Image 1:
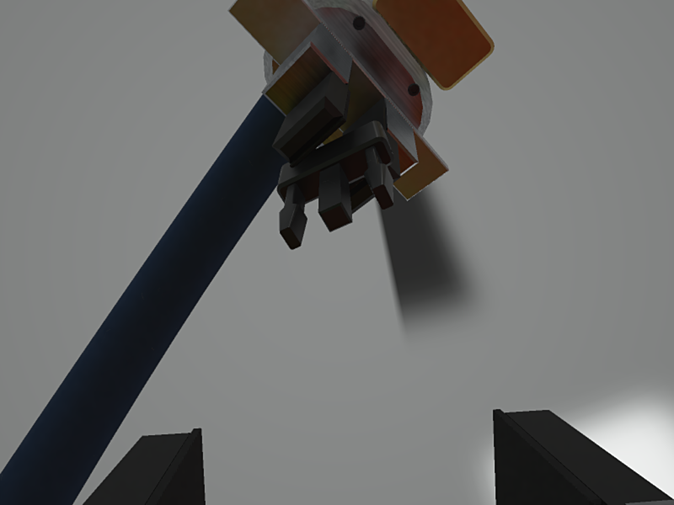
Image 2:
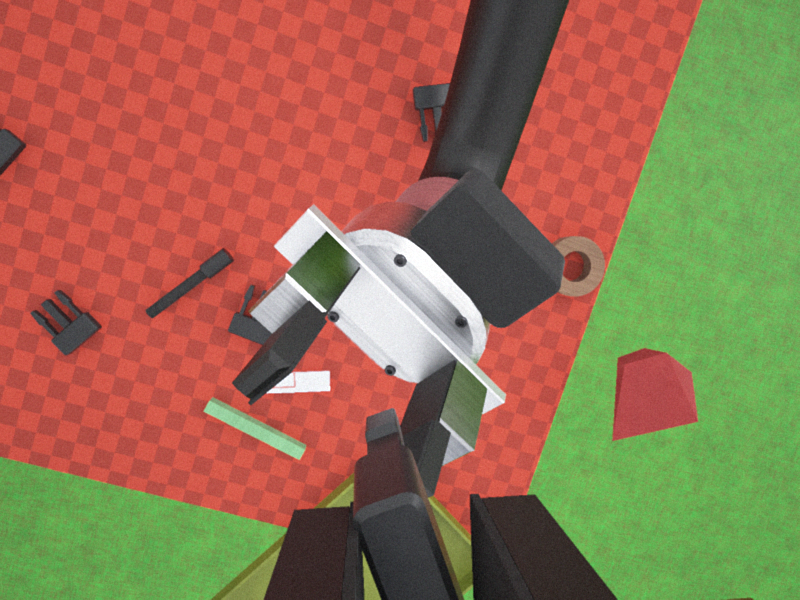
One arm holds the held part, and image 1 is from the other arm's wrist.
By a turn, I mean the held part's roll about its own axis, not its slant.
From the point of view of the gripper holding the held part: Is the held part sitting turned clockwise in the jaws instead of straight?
No
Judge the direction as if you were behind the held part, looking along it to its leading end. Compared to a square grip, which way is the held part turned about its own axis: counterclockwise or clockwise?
Counterclockwise
